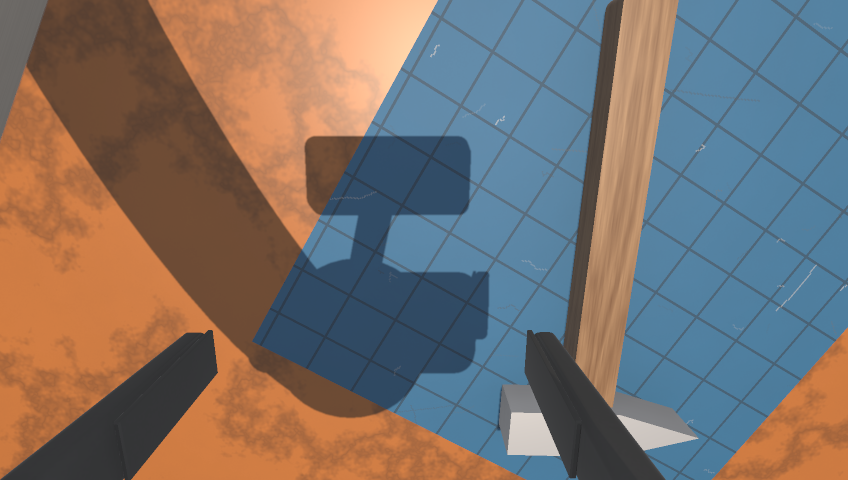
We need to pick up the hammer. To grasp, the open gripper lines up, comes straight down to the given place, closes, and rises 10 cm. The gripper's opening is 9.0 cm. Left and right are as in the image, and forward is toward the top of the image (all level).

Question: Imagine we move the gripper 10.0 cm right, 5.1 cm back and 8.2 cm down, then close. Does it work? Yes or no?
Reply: Yes

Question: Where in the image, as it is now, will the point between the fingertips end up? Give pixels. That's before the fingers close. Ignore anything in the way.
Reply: [592, 363]

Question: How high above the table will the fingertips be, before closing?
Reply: 1.2 cm

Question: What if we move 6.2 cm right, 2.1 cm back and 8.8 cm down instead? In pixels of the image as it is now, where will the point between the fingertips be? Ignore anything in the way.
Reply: [515, 302]
